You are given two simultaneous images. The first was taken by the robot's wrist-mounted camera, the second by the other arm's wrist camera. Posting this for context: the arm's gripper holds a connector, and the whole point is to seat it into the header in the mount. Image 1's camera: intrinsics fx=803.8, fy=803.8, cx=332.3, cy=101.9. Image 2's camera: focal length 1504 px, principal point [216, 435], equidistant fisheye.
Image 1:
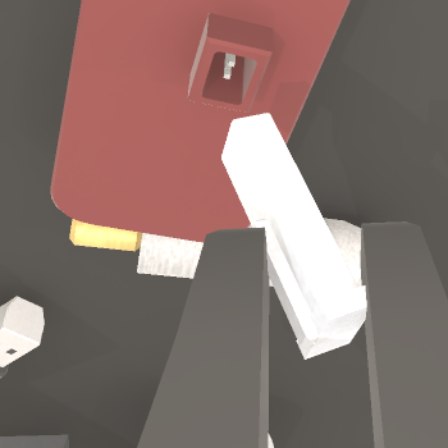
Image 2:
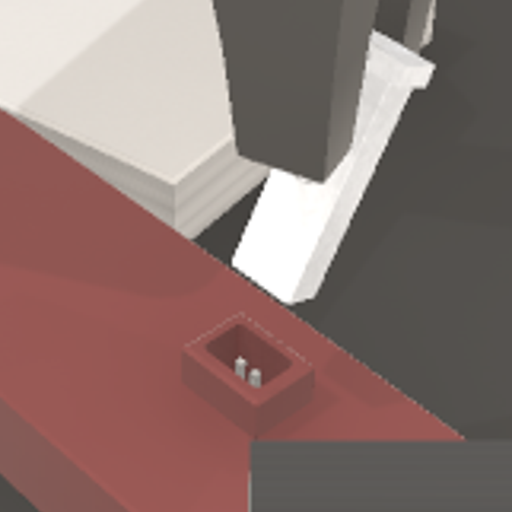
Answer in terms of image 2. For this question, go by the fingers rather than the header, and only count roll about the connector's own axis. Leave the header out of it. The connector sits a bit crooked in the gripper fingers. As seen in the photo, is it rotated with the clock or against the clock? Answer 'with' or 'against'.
with

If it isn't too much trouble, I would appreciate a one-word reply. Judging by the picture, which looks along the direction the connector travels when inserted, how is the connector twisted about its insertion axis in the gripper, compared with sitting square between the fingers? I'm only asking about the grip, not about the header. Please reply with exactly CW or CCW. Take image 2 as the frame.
CW

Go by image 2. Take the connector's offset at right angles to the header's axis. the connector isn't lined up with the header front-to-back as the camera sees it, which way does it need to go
forward, toward the camera

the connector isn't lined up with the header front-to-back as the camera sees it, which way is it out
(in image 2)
back, away from the camera

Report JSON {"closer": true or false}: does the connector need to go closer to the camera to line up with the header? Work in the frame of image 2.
{"closer": true}

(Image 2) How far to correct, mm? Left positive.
2 mm

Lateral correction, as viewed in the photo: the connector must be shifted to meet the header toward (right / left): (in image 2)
Left

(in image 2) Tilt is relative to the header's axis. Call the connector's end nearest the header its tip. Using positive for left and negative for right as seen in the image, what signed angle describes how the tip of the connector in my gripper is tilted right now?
19.5°

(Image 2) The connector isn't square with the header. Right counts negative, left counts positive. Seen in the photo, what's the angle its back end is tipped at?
-19.5°

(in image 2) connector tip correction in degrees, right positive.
19.5

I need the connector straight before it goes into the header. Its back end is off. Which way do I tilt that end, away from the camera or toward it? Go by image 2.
Toward the camera.

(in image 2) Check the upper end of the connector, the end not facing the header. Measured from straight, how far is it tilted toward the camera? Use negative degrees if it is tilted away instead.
-16.6°

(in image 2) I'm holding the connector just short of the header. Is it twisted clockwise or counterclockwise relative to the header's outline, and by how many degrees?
Counterclockwise, 4.7 degrees.

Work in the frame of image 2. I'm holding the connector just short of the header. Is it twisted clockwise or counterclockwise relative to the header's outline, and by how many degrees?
Counterclockwise, 4.7 degrees.
